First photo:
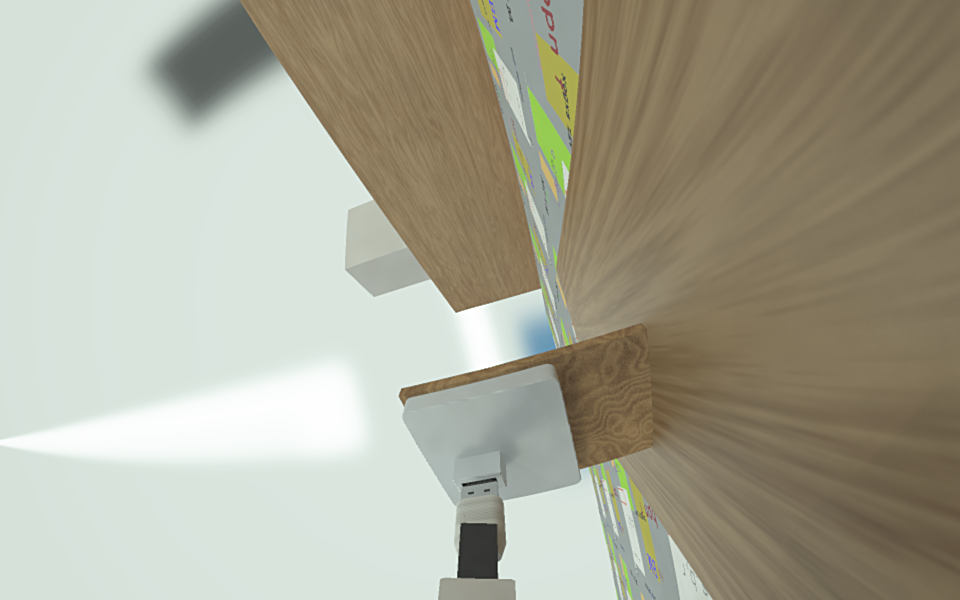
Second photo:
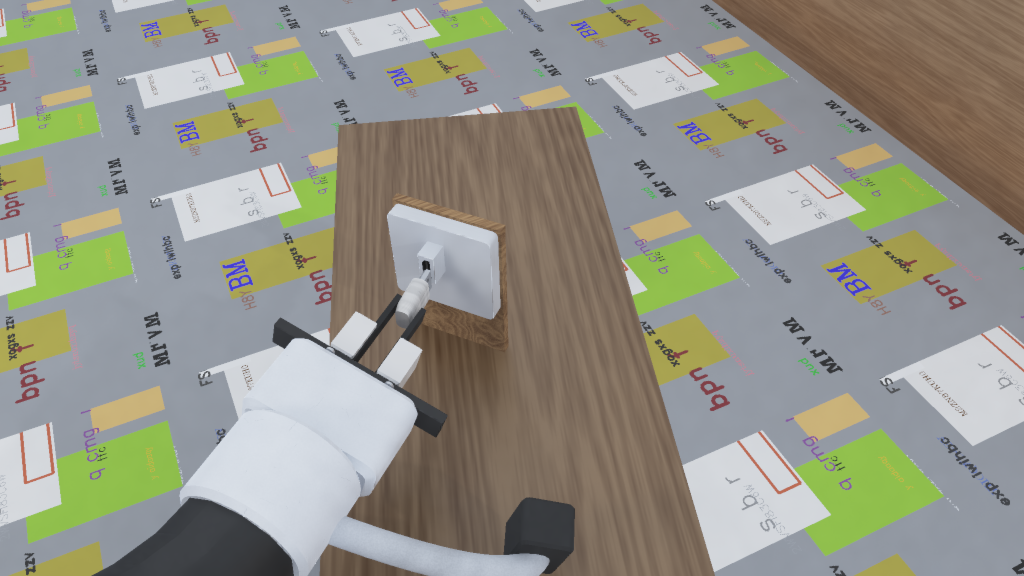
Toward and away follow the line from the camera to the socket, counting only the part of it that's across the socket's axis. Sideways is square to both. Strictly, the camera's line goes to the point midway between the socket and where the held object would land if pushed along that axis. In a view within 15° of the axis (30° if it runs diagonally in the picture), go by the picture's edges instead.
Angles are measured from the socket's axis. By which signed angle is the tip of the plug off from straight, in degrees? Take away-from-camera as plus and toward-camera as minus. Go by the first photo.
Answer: +5°
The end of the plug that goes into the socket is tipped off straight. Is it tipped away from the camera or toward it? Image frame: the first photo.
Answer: away
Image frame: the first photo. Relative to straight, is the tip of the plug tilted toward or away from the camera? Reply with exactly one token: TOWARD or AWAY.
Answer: AWAY
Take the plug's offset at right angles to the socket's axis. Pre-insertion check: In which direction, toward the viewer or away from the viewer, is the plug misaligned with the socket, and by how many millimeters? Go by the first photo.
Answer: Toward the viewer, 3.2 mm
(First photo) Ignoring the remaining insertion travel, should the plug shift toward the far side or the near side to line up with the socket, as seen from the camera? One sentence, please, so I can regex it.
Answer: It should shift toward the far side.
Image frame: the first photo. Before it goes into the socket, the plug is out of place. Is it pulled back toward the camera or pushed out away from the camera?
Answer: Pulled back
